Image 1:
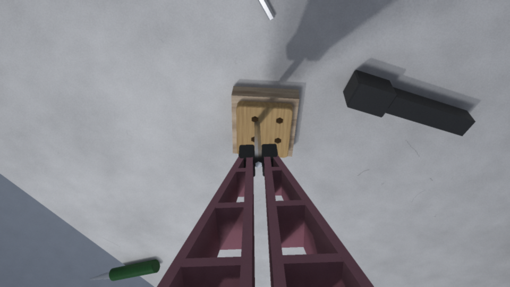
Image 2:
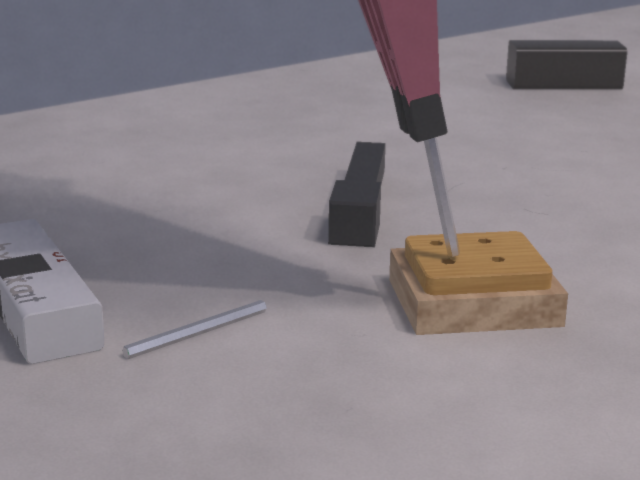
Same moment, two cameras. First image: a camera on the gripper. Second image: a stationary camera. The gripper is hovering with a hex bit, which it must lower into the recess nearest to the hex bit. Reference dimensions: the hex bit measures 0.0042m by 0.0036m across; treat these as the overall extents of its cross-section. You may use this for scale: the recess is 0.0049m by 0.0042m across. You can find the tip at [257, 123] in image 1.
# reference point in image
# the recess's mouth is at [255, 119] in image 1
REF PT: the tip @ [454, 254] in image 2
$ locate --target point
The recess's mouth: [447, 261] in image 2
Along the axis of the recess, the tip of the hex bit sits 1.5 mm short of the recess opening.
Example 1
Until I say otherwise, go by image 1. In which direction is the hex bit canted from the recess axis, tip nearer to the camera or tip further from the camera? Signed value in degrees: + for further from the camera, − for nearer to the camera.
+14
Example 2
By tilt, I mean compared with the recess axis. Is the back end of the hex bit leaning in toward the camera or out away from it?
toward
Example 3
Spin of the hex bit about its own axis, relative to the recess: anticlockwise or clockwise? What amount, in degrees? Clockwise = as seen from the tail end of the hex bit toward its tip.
Can't tell exactly from this view: somewhere between 19° clockwise and 16° anticlockwise. A closer look or another angle would help.
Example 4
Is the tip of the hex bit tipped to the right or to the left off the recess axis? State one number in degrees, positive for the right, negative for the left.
-3
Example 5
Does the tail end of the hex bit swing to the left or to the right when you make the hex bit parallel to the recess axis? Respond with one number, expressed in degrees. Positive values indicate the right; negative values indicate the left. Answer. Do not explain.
-3
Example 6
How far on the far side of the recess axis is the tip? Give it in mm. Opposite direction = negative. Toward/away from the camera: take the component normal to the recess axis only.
+2.3
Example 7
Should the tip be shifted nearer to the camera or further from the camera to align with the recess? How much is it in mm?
2.3 mm nearer
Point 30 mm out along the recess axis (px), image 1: [251, 150]
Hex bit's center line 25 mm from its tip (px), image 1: [257, 141]
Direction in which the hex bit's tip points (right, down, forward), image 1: [-0.01, -0.44, 0.90]
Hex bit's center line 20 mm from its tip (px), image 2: [442, 197]
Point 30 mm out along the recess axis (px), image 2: [453, 172]
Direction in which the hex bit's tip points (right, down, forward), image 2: [0.23, 0.91, 0.34]
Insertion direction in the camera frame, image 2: [-0.01, 0.93, 0.38]
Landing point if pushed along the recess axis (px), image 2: [453, 259]
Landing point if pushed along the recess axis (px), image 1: [257, 122]
